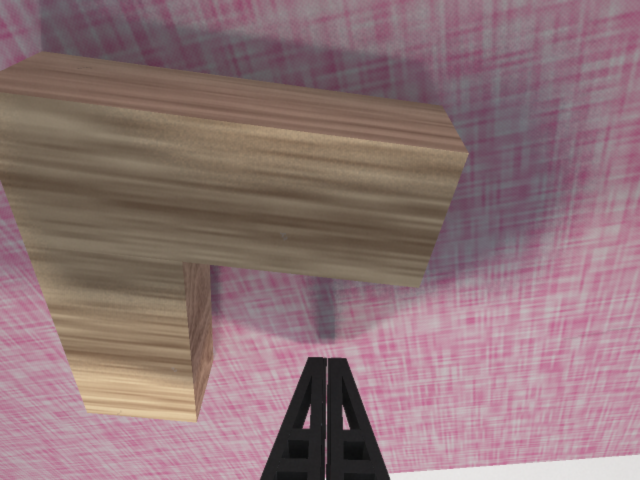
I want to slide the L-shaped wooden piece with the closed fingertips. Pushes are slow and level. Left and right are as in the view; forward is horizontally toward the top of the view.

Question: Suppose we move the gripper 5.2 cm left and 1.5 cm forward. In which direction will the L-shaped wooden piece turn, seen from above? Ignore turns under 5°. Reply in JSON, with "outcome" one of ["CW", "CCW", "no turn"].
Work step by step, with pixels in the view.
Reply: The push goes from (327, 369) to (120, 329).
In the view, it goes mostly left.
The center of mass is at (189, 245).
The push's line passes below the center of mass.
Pushing left, below the center of mass, turns it clockwise.
Answer: {"outcome": "CW"}

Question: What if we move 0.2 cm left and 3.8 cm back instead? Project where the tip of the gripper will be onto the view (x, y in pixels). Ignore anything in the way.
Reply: (319, 440)
